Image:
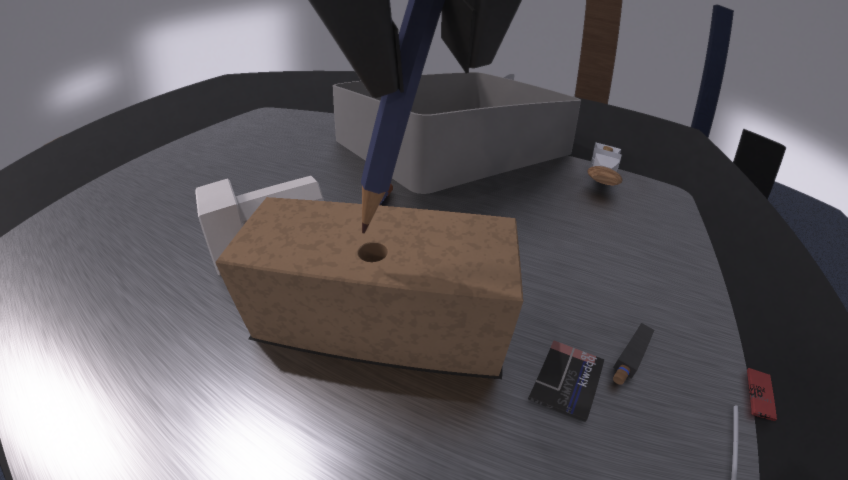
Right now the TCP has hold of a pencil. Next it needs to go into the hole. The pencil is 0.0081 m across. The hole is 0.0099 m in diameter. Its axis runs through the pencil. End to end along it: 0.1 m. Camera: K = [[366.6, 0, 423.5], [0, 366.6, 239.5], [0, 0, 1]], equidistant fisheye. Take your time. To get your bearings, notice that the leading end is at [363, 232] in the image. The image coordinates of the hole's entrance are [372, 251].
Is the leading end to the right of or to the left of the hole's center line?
left
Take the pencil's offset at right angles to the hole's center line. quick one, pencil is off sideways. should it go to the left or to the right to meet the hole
to the right
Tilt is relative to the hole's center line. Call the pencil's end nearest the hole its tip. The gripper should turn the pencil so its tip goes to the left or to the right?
So the tip goes to the right.
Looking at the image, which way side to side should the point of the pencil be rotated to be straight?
Right
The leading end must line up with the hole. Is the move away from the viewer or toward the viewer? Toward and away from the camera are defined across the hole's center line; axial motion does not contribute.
away
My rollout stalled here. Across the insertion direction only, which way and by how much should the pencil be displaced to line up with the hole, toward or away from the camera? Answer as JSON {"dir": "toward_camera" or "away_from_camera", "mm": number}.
{"dir": "away_from_camera", "mm": 5.4}
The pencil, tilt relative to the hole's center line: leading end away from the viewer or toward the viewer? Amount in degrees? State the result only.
toward, 3°
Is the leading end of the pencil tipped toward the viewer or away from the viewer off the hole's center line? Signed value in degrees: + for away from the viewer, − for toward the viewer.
-3
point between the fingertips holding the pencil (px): [423, 62]
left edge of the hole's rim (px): [358, 253]
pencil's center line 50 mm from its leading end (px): [407, 64]
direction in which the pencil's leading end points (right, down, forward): [-0.28, 0.80, 0.53]
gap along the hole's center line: 12.4 mm
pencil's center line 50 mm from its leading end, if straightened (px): [348, 62]
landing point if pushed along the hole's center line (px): [366, 263]
